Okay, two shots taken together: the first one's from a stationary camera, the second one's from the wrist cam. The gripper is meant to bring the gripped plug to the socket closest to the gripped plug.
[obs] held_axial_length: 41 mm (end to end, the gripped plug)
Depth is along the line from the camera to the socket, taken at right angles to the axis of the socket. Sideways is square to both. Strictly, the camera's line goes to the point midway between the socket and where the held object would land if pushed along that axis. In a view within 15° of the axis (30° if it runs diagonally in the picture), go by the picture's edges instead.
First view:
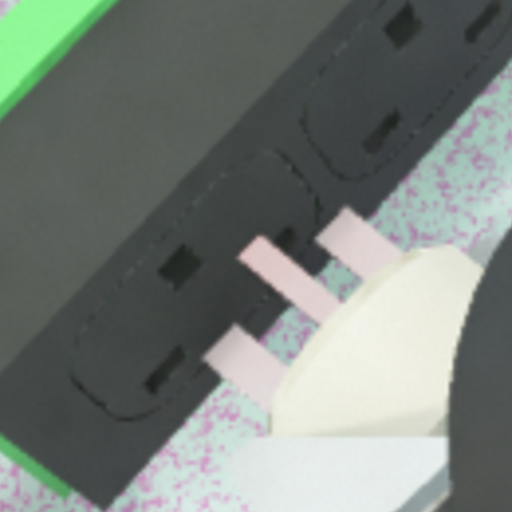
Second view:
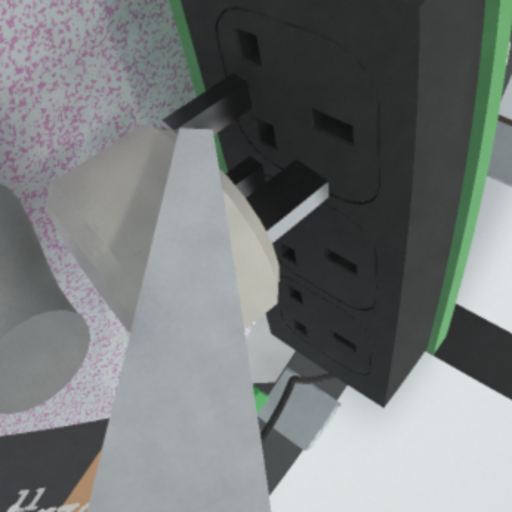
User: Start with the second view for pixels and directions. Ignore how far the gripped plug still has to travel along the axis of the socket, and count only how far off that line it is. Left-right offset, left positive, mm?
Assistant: -4.1 mm
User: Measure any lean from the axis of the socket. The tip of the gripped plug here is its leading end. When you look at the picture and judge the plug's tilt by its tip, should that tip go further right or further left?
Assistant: The tip should go further left.
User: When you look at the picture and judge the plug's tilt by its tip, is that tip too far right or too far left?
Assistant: The tip is too far right.
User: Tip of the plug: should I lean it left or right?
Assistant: Left.
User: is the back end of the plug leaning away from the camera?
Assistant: yes
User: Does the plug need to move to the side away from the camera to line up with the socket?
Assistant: No
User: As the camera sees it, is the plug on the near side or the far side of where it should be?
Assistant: the far side
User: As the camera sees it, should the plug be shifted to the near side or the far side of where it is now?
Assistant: the near side
